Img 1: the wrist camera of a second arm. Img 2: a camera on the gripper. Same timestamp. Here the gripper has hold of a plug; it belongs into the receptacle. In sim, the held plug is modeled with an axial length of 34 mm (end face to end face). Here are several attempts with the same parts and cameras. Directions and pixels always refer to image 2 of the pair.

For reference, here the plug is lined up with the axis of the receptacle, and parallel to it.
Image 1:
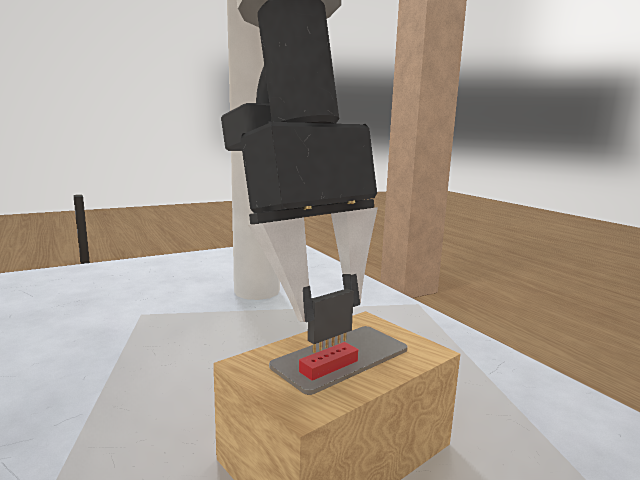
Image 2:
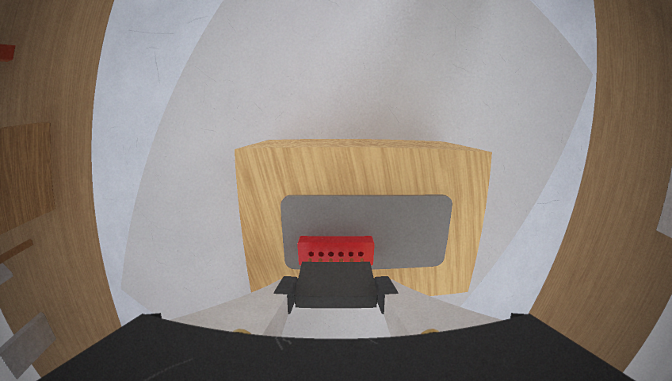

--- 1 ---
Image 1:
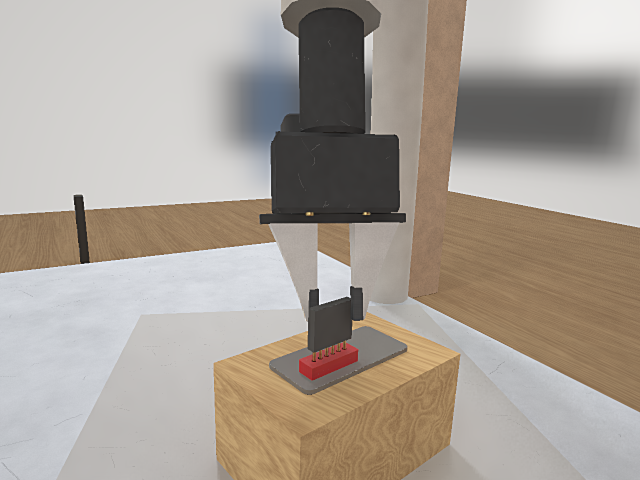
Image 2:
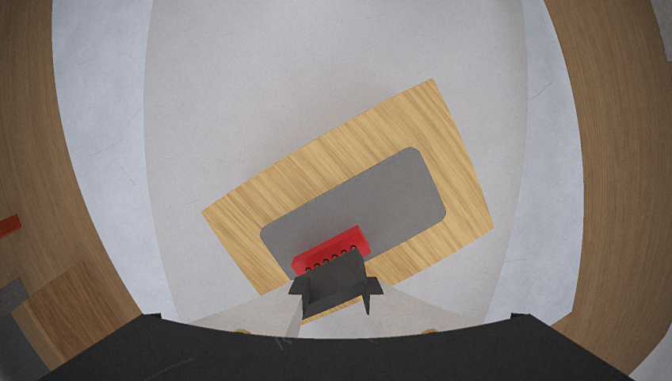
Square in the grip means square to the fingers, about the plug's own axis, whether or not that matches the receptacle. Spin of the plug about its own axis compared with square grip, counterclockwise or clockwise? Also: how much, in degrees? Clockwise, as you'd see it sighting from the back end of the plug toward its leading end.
counterclockwise, 30 deg
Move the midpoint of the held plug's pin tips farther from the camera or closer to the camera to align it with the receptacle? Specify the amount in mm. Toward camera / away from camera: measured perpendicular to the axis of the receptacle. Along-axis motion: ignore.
0 mm
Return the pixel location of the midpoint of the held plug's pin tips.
[330, 259]

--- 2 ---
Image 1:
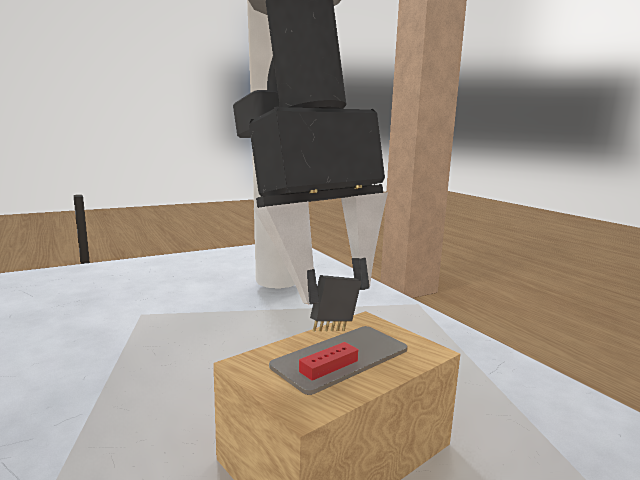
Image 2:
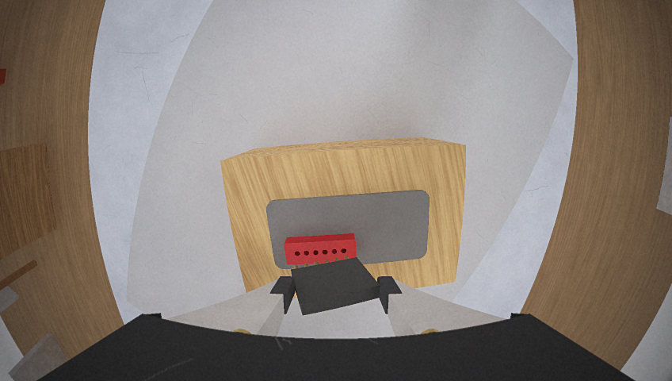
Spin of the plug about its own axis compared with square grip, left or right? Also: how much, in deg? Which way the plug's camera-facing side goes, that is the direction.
left, 4 deg
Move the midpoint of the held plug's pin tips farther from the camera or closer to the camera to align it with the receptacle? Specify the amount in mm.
farther, 3 mm
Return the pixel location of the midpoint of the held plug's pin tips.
[321, 261]

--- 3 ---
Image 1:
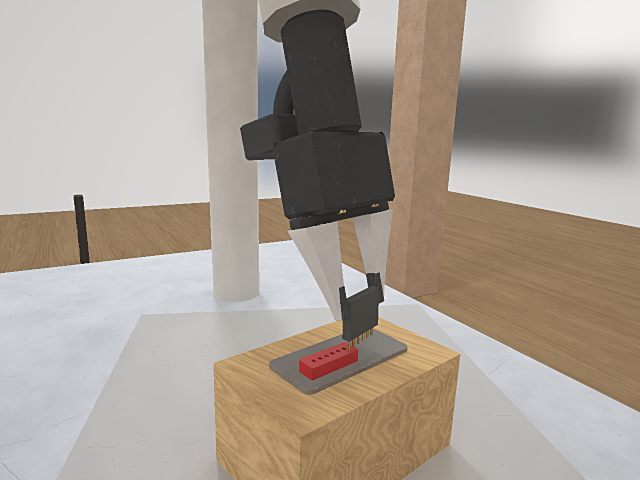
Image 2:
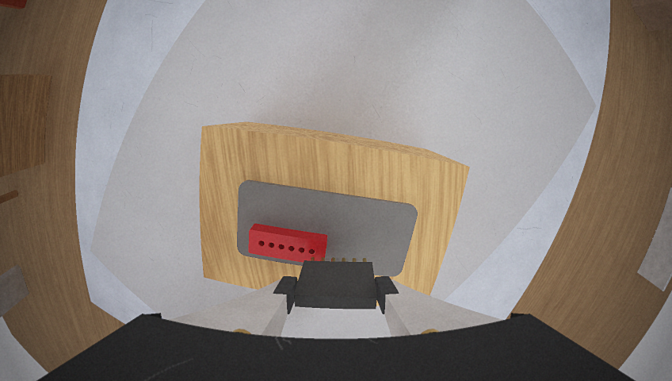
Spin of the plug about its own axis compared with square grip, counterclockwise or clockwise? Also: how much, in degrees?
0 deg
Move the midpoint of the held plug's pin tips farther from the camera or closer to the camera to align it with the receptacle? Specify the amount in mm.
0 mm
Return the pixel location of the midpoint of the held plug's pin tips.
[338, 259]

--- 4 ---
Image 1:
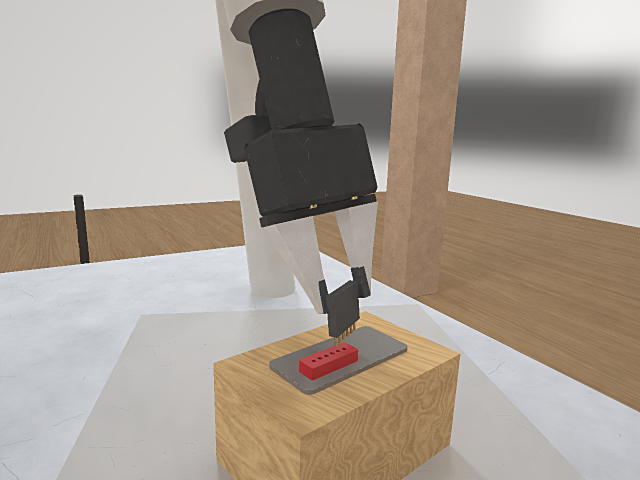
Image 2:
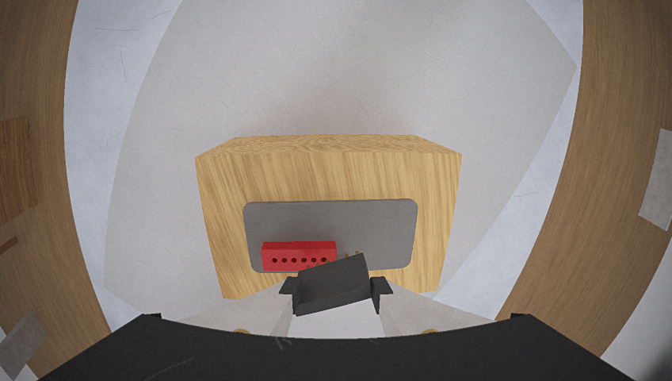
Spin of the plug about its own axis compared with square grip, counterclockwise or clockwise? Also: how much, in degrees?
counterclockwise, 19 deg
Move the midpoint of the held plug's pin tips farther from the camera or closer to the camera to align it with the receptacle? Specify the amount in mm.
farther, 4 mm
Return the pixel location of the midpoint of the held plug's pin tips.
[332, 259]
